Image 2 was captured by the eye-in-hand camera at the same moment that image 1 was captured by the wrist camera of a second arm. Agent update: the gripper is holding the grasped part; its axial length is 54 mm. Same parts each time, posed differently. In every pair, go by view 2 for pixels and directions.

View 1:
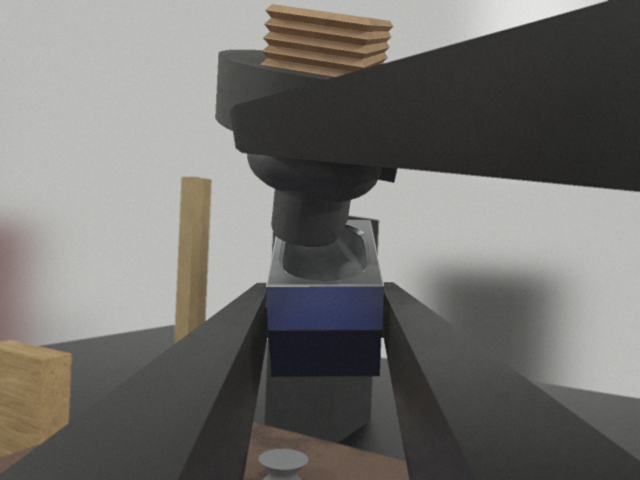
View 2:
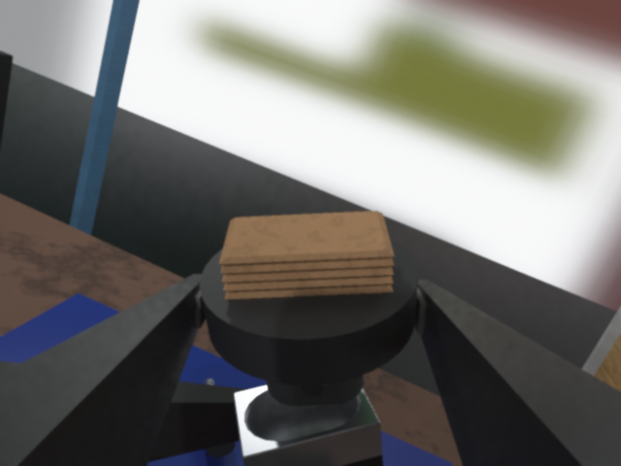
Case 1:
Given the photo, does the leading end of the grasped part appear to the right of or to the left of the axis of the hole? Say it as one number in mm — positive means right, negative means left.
4.9
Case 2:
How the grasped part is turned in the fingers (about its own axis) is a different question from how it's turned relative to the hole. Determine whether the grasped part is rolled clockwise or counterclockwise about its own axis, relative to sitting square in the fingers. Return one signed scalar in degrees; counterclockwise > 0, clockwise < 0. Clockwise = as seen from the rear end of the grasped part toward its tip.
1
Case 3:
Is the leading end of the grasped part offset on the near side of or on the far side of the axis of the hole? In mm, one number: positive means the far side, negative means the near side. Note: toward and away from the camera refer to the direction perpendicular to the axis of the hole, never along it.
4.5
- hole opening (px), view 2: (302, 406)

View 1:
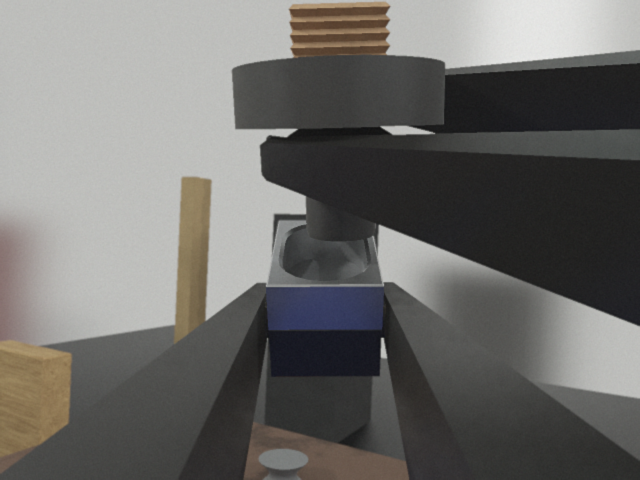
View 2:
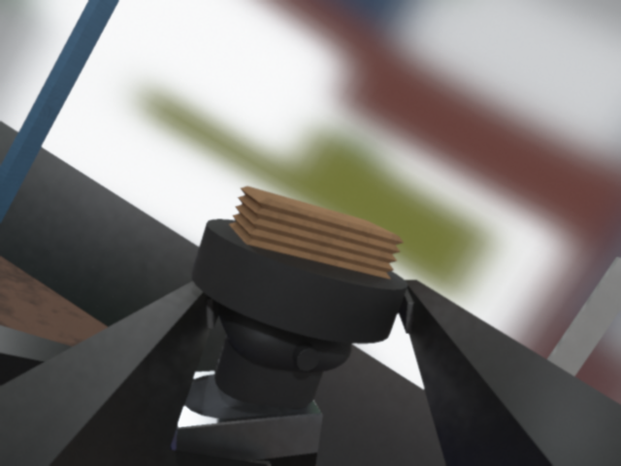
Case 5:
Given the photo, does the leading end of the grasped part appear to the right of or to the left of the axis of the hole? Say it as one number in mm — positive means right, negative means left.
5.9
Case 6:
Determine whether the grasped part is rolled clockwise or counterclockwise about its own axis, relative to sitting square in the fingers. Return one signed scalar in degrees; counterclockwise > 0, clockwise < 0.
21
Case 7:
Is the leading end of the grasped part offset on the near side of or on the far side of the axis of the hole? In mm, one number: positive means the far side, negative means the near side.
-2.8
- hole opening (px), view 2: (242, 392)
